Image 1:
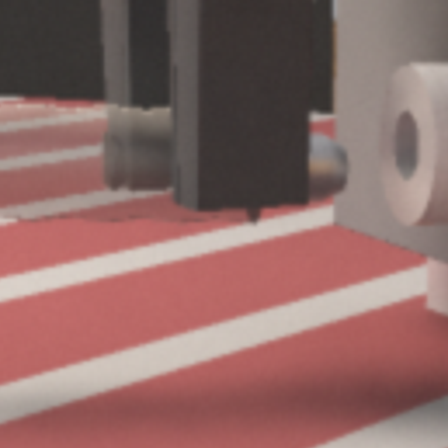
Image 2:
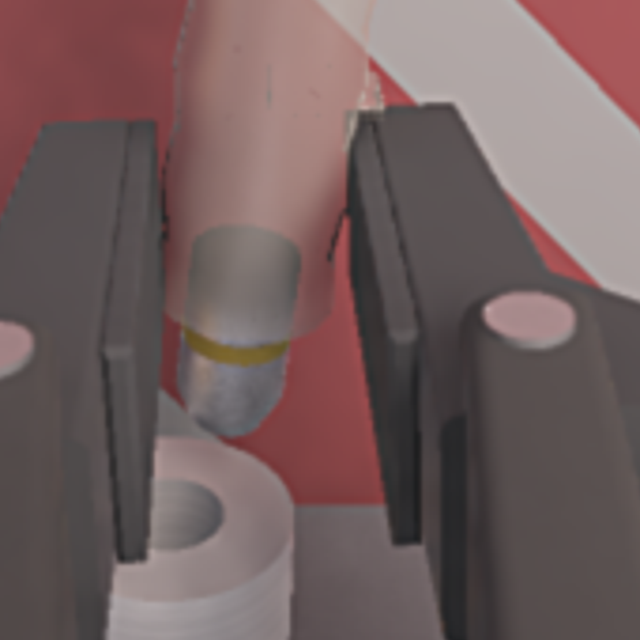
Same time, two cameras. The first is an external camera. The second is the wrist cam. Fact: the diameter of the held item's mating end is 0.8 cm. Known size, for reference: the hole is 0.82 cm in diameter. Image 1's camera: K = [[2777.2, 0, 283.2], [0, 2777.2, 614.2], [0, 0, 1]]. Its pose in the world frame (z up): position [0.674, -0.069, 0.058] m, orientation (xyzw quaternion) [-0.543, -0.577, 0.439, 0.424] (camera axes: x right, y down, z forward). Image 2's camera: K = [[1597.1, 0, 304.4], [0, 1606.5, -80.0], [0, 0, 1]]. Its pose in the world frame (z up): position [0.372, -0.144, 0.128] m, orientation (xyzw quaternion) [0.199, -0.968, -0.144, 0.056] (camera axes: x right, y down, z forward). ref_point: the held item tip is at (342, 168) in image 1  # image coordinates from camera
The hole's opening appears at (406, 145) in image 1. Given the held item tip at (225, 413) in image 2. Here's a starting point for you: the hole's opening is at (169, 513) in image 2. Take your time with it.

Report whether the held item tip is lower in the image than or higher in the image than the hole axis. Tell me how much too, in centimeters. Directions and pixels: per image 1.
Lower, 0.25 cm
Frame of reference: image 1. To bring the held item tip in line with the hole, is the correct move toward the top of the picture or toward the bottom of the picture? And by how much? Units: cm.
Up, 0.25 cm
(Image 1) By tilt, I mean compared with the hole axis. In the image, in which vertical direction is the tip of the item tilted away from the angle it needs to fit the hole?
Down
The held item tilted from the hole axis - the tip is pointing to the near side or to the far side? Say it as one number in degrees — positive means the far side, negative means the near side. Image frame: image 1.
-5
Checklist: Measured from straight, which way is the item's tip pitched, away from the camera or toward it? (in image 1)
The tip is pitched 5° toward the camera.
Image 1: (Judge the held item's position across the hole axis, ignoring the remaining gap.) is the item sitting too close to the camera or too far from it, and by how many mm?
too far from the camera, 4.3 mm
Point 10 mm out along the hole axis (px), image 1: (326, 147)
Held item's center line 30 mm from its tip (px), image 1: (91, 163)
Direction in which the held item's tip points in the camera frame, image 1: [0.97, -0.02, 0.24]
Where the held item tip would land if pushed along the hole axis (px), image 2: (223, 487)
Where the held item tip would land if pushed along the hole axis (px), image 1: (393, 167)
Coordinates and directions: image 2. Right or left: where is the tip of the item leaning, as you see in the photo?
left
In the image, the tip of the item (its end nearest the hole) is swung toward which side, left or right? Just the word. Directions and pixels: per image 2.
left
